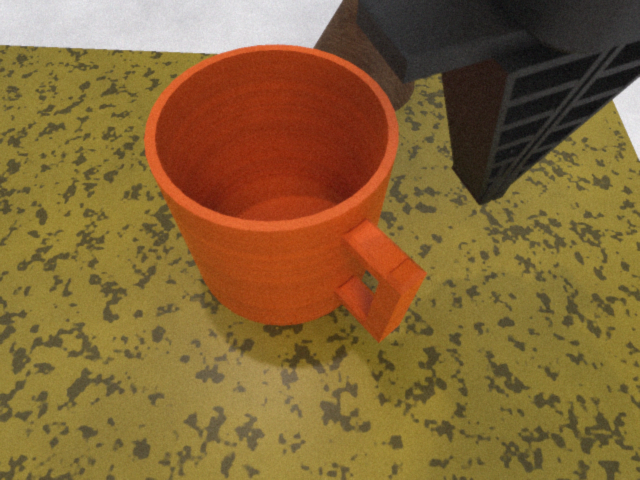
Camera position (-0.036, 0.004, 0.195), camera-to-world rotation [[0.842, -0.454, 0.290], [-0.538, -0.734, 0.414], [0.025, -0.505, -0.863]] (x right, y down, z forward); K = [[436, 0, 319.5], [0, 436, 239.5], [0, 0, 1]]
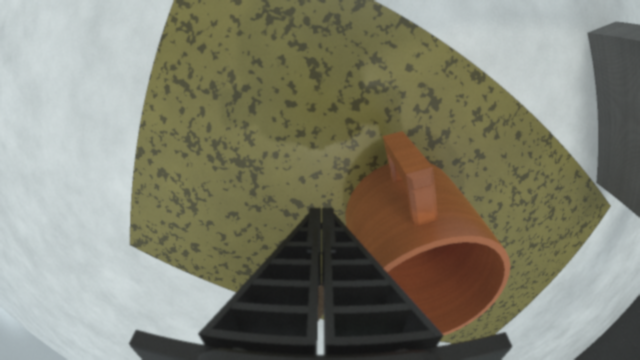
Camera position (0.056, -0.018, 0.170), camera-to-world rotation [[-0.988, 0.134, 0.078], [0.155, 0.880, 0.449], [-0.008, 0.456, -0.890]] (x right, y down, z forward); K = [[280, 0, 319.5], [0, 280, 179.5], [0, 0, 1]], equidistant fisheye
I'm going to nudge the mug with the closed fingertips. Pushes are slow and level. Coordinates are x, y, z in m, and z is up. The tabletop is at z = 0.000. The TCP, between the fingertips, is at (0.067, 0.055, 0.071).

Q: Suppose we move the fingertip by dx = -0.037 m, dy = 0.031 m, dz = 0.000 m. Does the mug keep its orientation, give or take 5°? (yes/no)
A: yes

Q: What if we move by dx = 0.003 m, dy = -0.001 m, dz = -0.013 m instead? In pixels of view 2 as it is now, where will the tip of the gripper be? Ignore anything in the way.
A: (315, 208)
